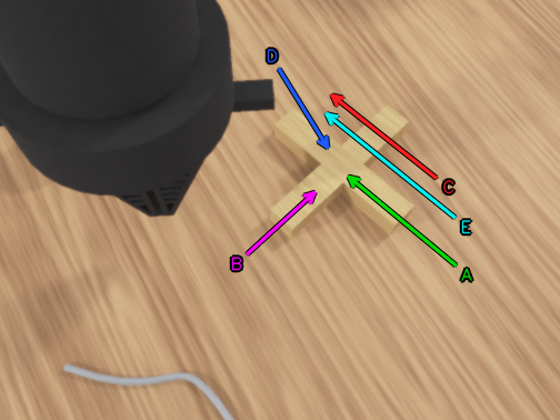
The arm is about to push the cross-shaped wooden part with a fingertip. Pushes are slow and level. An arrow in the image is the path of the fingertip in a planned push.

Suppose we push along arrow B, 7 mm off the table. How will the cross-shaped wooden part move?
It slides along with almost no turn.
